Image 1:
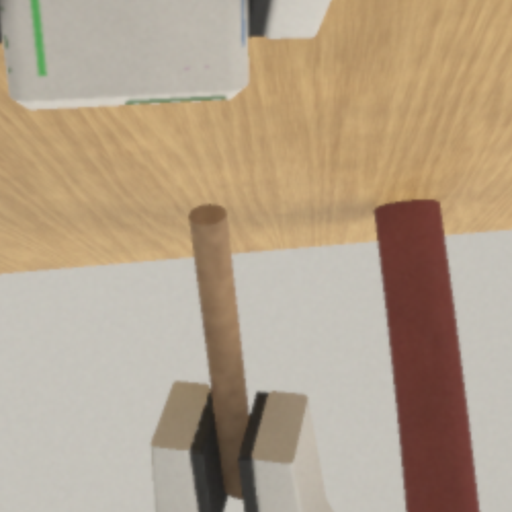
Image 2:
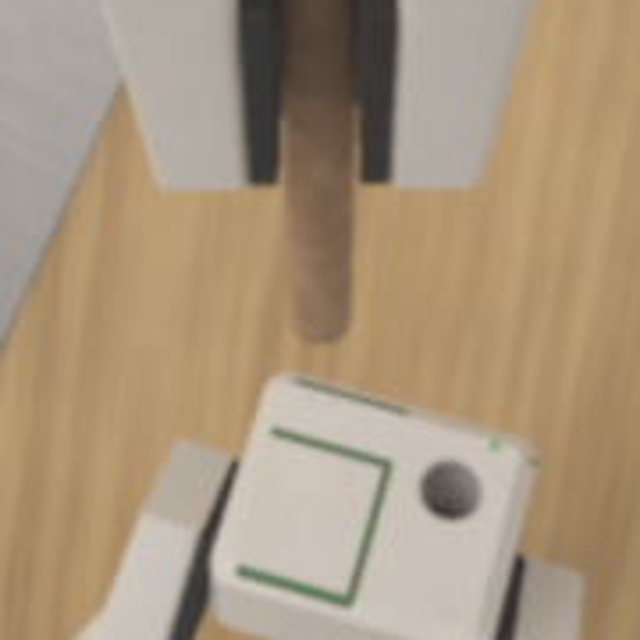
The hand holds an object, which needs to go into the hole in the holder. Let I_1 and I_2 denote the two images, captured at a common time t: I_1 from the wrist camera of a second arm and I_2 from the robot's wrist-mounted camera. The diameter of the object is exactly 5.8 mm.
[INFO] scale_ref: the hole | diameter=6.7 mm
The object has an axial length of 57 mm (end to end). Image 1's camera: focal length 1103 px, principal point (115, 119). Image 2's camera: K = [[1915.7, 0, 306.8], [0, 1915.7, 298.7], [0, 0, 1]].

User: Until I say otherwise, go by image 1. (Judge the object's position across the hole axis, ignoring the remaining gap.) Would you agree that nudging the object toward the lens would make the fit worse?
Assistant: No
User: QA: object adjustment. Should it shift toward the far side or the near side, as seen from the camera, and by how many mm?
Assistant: Near side, 2.9 mm
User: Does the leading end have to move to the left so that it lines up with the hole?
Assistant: Yes
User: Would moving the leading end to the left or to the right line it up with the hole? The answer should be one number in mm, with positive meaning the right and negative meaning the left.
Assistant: -17.2
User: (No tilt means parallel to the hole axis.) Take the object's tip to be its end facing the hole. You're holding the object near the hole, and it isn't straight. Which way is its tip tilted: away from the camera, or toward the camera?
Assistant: toward
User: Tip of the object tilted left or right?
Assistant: Left
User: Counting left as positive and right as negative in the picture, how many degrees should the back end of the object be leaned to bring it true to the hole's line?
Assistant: 4°
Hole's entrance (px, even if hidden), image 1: (80, 64)
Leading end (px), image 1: (207, 214)
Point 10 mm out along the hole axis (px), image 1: (85, 128)
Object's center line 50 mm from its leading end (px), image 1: (236, 455)
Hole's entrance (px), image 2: (452, 488)
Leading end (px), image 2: (320, 317)
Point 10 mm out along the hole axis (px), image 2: (463, 458)
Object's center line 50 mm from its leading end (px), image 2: (318, 6)
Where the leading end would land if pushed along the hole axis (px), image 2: (307, 415)
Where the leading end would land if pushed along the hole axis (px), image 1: (201, 48)
